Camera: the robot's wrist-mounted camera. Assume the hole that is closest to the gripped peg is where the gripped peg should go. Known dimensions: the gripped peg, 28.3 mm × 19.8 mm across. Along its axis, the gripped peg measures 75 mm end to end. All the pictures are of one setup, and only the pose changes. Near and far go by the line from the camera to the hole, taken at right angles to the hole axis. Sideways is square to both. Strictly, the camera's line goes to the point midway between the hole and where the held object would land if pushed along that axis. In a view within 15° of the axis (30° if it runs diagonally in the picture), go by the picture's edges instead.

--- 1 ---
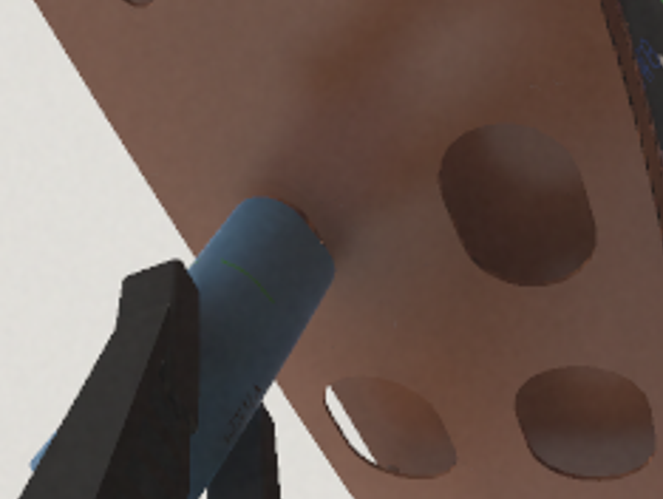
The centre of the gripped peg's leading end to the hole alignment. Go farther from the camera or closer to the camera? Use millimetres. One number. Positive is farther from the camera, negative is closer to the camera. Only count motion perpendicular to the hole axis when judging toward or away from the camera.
2
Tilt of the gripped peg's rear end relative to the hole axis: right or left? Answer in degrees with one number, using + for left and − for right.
2
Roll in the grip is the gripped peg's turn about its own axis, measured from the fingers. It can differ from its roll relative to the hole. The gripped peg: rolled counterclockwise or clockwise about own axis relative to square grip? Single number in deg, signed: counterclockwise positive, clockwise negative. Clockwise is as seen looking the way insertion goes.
19
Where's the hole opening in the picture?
[284, 244]
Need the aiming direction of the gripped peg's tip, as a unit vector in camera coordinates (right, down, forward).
[0.50, -0.52, 0.69]
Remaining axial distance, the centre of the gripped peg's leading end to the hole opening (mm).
2 mm

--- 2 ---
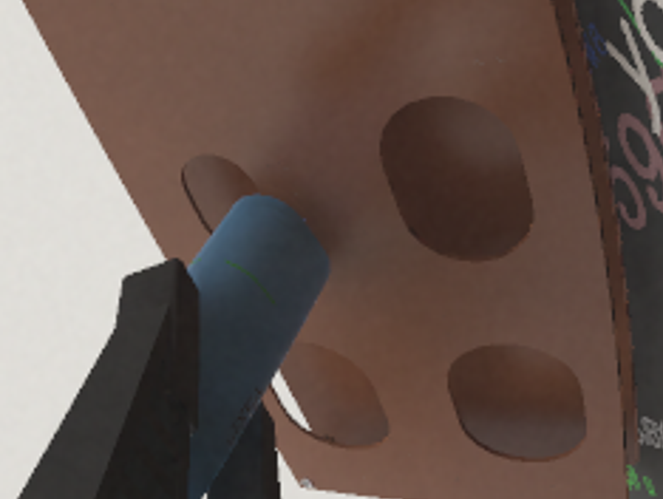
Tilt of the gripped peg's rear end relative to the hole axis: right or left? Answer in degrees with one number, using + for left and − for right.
1
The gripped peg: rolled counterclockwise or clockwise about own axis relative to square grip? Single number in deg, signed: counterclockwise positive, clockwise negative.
13
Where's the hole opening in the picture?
[227, 205]
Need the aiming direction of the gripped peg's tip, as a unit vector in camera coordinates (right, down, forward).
[0.48, -0.53, 0.70]
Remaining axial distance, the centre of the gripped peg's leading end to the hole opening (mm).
4 mm

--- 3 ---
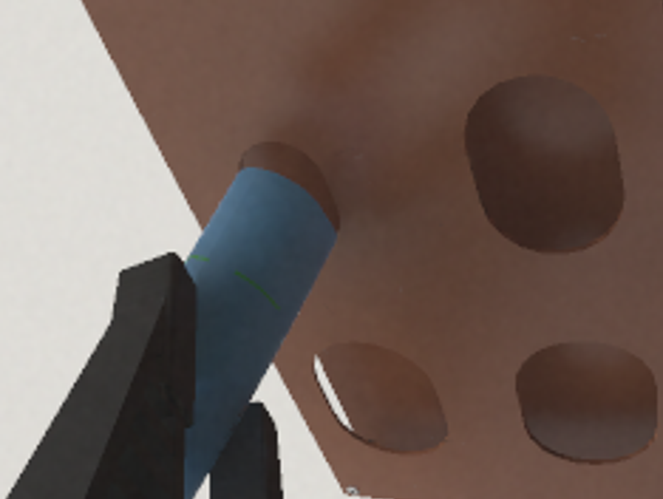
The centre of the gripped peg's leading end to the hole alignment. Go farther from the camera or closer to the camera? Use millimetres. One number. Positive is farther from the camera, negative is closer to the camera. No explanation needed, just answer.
2
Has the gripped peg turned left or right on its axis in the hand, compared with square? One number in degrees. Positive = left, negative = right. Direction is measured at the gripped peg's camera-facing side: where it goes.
-9
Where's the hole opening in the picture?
[289, 196]
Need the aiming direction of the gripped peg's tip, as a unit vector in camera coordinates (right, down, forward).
[0.50, -0.77, 0.41]
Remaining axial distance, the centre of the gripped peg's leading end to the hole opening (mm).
5 mm

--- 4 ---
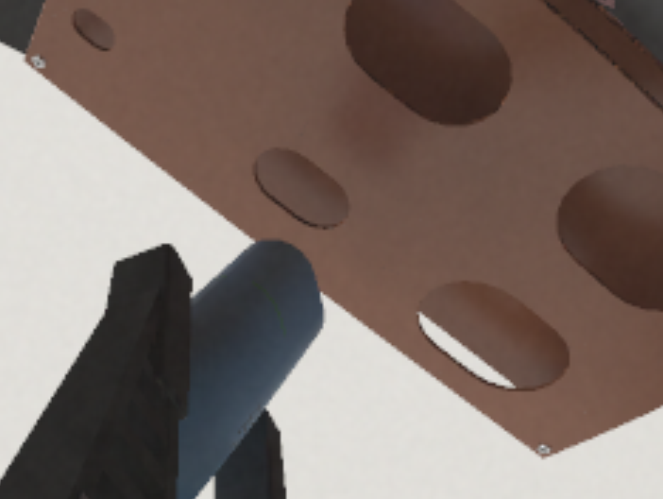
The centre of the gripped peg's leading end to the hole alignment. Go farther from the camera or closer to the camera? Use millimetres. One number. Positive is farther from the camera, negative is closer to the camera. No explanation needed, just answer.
-2
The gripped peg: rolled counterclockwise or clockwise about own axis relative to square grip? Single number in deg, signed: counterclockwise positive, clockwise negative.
0
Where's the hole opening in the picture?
[301, 189]
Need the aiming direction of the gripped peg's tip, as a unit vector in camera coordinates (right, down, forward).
[0.47, -0.24, 0.85]
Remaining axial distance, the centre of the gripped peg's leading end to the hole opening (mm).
32 mm

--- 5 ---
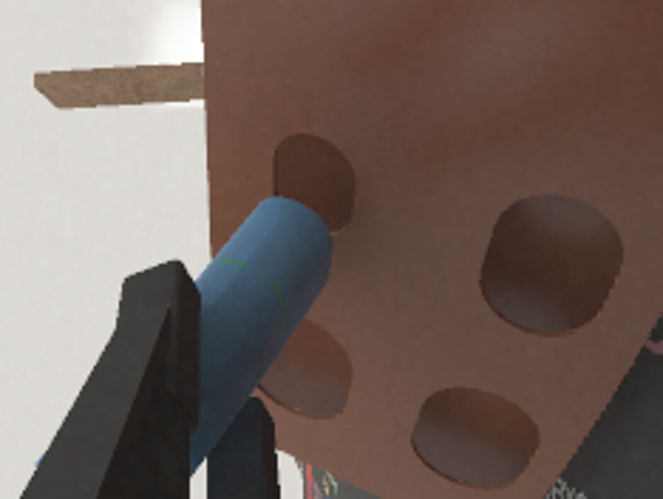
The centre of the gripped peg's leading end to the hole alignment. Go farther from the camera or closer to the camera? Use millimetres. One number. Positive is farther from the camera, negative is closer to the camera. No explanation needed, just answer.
-8
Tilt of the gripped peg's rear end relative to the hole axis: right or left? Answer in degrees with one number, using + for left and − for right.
0
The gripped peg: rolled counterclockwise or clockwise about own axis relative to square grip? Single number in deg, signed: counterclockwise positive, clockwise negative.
-26
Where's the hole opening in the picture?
[312, 187]
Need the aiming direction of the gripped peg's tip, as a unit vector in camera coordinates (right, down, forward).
[0.55, -0.52, 0.66]
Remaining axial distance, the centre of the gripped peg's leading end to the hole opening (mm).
11 mm

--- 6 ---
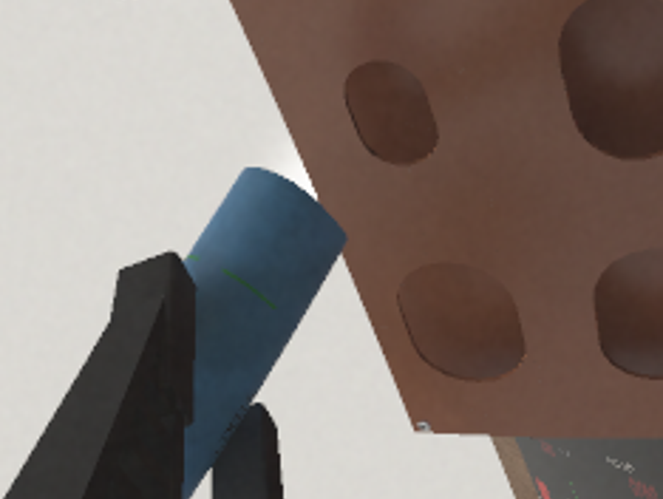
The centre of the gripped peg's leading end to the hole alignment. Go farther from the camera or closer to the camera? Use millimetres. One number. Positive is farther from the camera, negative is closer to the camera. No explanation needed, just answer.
-8
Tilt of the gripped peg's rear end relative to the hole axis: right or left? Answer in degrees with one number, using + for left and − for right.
1
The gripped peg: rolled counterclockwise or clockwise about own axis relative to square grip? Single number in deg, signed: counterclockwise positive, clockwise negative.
1
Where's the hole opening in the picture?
[391, 115]
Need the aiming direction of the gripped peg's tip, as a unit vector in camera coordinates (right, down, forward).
[0.53, -0.78, 0.32]
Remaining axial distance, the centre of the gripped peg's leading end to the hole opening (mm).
34 mm

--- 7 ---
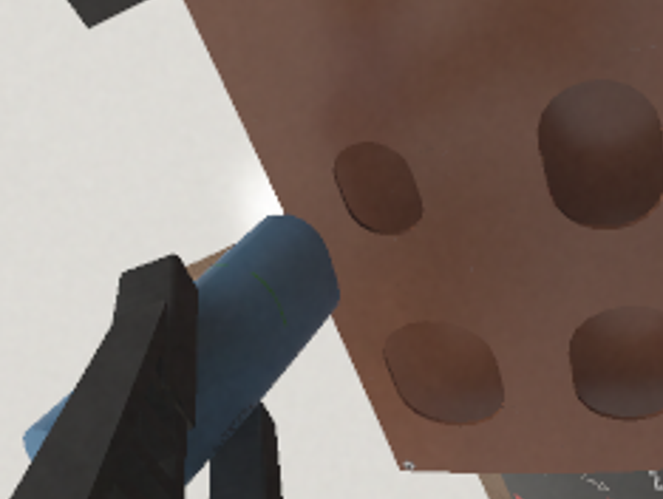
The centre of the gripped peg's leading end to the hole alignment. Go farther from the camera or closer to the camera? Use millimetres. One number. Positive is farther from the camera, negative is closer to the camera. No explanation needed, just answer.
-8
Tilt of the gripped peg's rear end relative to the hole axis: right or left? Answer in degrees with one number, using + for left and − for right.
11
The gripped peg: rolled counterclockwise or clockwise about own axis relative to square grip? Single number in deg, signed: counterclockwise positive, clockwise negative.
1
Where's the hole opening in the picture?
[378, 190]
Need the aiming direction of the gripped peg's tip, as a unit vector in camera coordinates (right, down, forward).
[0.58, -0.39, 0.71]
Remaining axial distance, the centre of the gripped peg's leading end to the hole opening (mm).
27 mm

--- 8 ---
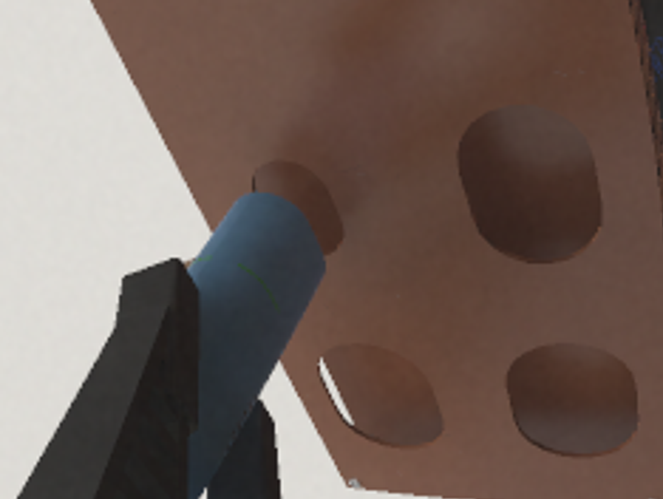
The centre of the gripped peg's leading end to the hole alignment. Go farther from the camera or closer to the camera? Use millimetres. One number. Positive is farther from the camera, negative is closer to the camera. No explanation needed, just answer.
0
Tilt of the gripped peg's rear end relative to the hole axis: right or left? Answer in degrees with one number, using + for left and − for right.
0
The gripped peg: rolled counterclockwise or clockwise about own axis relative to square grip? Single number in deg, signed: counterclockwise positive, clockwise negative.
0
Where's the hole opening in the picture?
[297, 210]
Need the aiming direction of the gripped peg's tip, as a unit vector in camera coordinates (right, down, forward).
[0.47, -0.54, 0.69]
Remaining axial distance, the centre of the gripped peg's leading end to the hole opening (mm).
12 mm
